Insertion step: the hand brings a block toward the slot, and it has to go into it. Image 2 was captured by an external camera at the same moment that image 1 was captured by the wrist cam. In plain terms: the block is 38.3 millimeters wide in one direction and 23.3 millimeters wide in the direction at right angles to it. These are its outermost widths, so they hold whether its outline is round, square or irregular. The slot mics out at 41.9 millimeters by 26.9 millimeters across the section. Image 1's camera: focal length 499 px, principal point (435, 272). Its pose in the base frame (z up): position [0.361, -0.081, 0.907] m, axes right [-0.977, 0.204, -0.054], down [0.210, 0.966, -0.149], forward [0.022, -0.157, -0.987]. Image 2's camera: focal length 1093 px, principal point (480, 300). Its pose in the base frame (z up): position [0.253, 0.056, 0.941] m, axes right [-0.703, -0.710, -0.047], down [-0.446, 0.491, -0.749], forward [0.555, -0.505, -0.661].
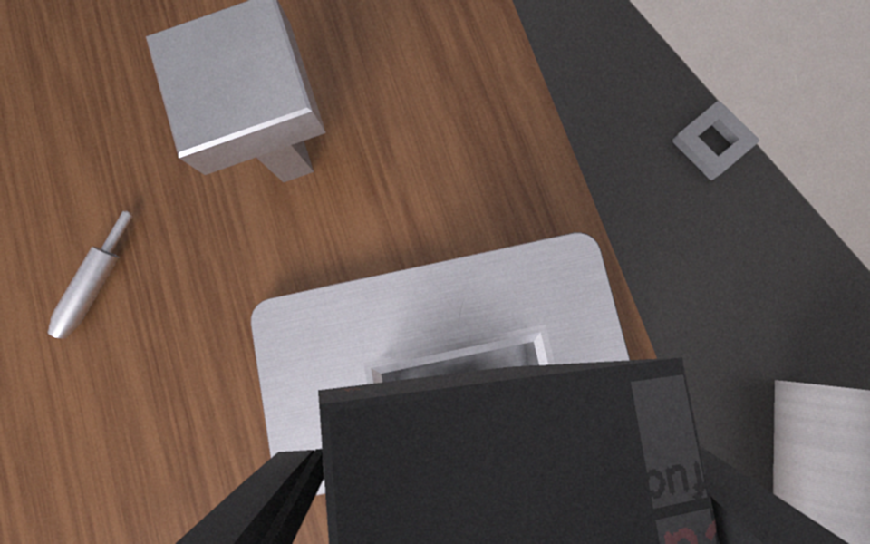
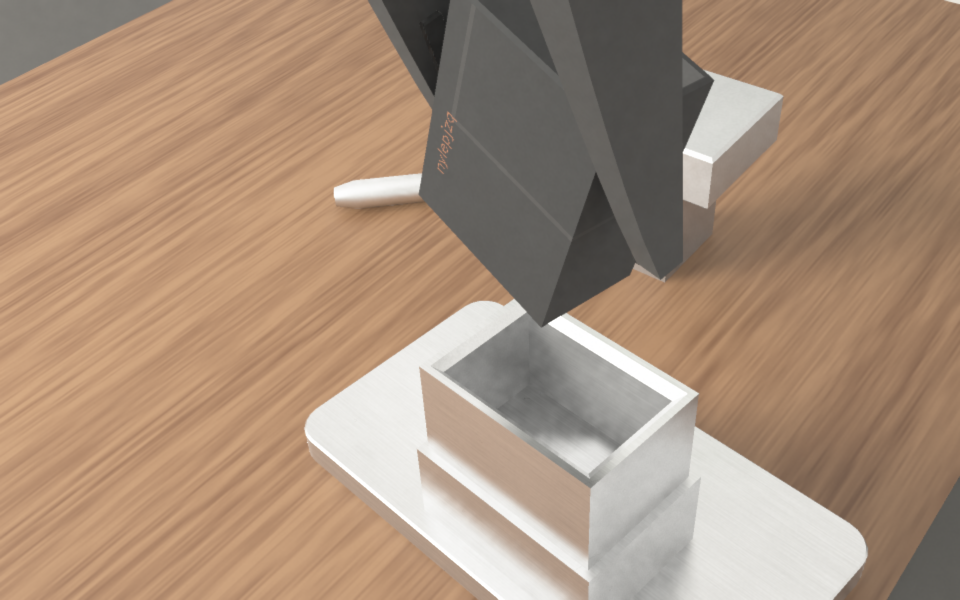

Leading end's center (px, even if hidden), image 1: (423, 439)
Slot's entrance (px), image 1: (467, 409)
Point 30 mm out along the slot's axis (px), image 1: (469, 427)
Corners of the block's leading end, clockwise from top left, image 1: (322, 393), (504, 370), (520, 482), (330, 517)
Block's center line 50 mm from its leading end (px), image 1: (528, 499)
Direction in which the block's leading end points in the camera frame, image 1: [-0.23, 0.20, 0.95]
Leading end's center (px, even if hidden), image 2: (522, 236)
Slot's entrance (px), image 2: (555, 379)
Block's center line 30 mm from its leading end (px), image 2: (554, 128)
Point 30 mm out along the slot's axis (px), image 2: (555, 272)
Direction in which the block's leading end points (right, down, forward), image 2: [-0.15, 0.59, 0.79]
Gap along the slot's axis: 33.9 mm
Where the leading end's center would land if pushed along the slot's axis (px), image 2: (525, 359)
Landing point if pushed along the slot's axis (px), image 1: (433, 415)
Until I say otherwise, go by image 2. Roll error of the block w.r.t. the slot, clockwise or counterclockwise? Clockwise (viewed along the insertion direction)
Clockwise
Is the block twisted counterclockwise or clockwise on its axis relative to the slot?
Clockwise
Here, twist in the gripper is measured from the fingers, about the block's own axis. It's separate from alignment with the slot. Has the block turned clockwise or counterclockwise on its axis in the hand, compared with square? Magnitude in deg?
Counterclockwise, 3°
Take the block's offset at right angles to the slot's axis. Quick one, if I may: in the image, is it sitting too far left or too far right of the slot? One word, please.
left
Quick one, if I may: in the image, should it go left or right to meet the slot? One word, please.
right
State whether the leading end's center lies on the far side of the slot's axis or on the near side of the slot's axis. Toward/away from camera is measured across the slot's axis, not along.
Far side
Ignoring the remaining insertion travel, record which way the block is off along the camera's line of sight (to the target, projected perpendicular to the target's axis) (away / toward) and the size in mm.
Away, 6.3 mm
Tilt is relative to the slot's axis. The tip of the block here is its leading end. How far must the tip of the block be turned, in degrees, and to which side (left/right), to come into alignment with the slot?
12 degrees, right
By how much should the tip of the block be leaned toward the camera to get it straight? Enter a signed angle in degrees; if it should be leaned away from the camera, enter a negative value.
12°
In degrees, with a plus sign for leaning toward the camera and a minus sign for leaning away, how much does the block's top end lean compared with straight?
+12°
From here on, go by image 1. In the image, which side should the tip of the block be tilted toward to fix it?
Right
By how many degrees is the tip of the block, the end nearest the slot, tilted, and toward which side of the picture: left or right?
16° to the left
